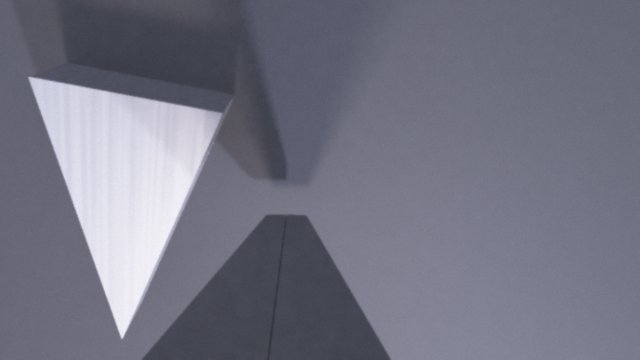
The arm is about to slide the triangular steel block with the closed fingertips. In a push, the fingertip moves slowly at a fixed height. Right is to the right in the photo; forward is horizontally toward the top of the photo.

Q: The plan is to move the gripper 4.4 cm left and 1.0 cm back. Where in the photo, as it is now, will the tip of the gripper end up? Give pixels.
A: (124, 254)

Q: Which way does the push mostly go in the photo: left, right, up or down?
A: left

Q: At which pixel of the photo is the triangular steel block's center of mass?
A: (137, 176)

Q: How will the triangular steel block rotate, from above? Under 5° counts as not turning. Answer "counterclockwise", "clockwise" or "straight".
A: clockwise
